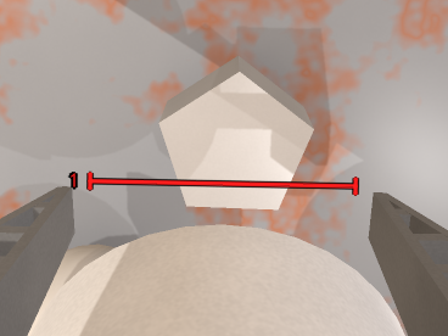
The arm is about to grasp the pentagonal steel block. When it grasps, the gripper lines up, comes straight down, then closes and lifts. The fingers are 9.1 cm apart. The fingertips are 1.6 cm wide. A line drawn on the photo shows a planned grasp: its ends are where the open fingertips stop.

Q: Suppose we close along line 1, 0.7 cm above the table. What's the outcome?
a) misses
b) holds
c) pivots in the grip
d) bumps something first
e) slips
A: b
